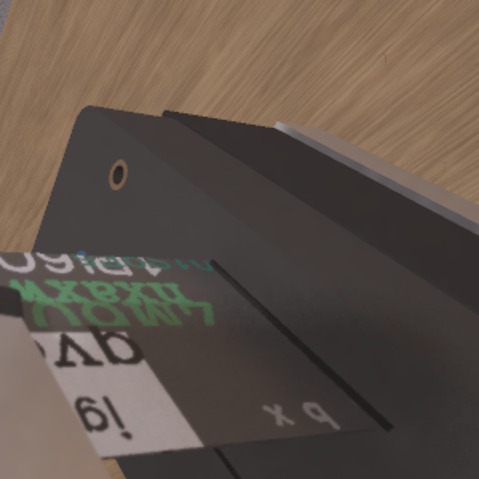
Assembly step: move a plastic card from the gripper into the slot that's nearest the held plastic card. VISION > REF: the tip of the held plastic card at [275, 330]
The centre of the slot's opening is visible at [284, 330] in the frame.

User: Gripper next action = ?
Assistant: It's lined up and straight, so slide it straight in.
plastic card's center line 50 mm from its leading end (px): [74, 333]
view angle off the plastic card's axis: 40 degrees
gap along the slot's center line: 3 mm
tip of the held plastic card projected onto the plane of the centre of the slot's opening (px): [284, 330]
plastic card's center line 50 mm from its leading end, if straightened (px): [78, 334]
